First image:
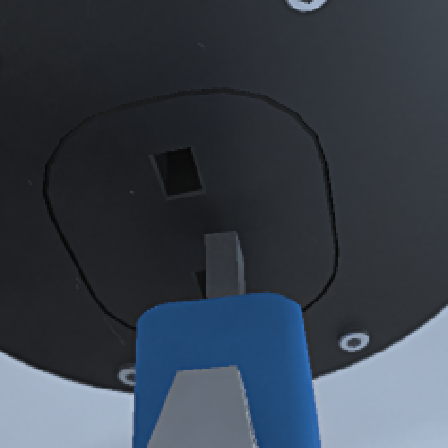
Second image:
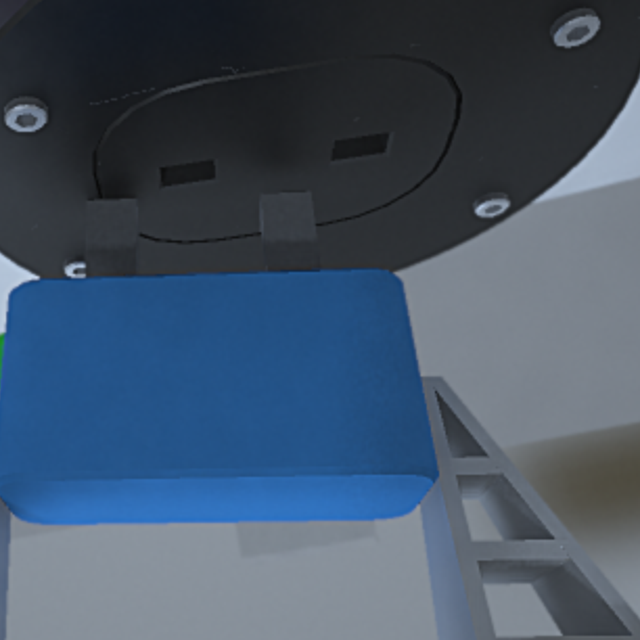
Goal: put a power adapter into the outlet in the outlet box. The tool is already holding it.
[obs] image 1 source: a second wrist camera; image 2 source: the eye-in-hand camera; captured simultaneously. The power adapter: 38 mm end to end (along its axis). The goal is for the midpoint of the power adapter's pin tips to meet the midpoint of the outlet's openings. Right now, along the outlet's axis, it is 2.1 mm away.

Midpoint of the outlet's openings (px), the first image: [198, 235]
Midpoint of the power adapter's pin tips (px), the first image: [236, 290]
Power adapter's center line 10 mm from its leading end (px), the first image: [239, 351]
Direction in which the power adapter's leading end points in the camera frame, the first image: [0.00, -0.84, 0.54]
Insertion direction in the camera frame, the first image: [-0.01, -0.77, 0.64]
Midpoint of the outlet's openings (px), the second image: [274, 162]
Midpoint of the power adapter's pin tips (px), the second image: [198, 201]
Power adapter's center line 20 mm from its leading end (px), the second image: [204, 343]
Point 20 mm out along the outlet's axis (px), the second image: [307, 304]
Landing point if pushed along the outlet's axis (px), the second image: [195, 188]
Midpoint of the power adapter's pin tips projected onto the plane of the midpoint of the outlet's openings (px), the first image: [236, 279]
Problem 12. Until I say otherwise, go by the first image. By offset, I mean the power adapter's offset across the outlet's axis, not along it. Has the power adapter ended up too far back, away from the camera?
Yes
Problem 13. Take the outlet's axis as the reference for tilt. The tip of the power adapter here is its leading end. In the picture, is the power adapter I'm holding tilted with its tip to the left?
No
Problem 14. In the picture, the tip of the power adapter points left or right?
right
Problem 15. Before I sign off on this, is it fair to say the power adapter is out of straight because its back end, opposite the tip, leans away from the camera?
Yes
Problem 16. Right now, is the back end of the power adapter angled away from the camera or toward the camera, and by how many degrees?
Away from the camera, 6.6 degrees
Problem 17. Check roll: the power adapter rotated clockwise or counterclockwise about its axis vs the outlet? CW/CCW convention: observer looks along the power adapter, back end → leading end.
Clockwise
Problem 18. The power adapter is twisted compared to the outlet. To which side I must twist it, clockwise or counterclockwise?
Counterclockwise
